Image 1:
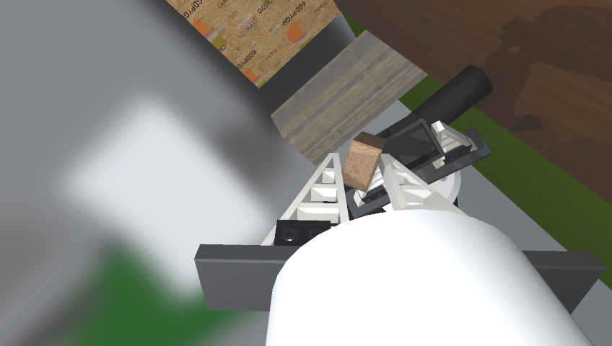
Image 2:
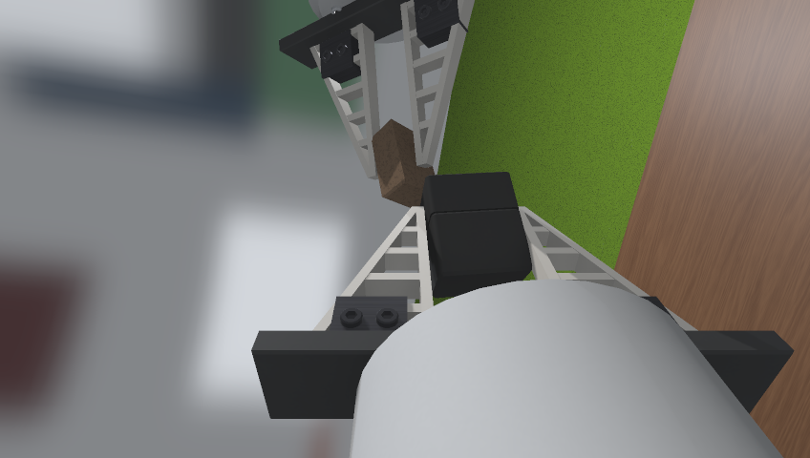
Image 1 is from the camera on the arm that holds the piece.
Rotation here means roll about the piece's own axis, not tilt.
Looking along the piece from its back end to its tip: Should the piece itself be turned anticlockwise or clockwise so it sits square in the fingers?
anticlockwise
